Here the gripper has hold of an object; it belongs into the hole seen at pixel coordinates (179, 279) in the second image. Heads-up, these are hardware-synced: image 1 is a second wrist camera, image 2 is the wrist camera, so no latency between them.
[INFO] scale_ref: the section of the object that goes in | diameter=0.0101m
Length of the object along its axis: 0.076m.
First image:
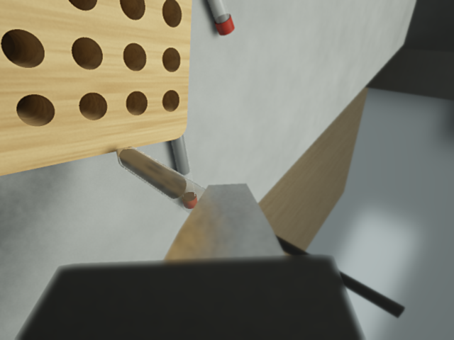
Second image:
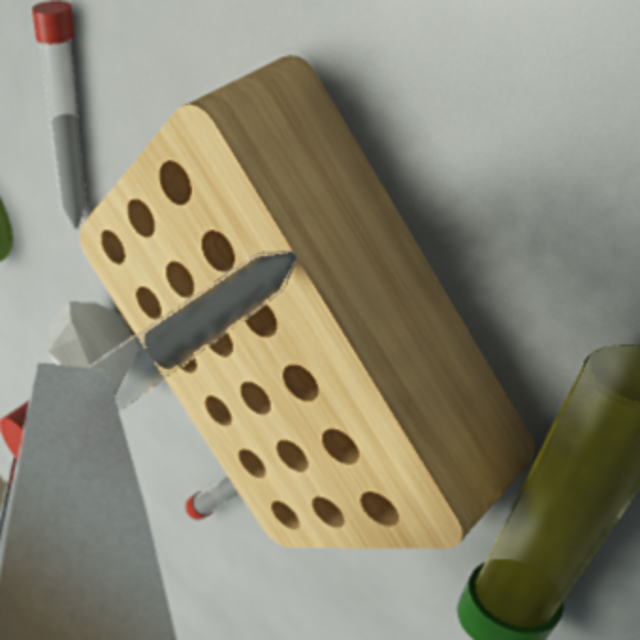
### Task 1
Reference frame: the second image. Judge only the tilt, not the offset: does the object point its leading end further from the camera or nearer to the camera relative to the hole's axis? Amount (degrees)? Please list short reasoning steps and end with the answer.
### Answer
If it were straight, the object would be seen about 46° from end-on
It's seen about 44° from end-on
Its rear end leans 46 - 44 = 2° nearer to the camera, so its leading end points further from the camera
Answer: 2° further

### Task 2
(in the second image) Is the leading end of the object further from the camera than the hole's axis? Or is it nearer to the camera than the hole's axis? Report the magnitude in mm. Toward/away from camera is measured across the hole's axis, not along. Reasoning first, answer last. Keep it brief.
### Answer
The second image: leading end at (293, 255), hole at (179, 279)
The first image: leading end at (118, 150), hole at (135, 57)
Let g be the gap along the axis, d the offset away from the second image's camera, and s the offset downward in the second image
s ≈ 10.2 mm
In the second image it looks -23.5 mm out along the axis: 0.81 g + 0.59 d - 0.02 s = -23.5
In the first image it looks 40.7 mm across the axis (down is positive): -1.0 d + 0.07 s = 40.7
Solving: g = 0.4 mm, d = -40.0 mm
Answer: 40.0 mm nearer
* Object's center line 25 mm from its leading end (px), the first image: (150, 170)
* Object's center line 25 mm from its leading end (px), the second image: (218, 308)
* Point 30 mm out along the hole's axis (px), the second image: (97, 332)
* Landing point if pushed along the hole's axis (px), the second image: (294, 255)
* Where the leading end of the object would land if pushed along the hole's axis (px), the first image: (118, 150)
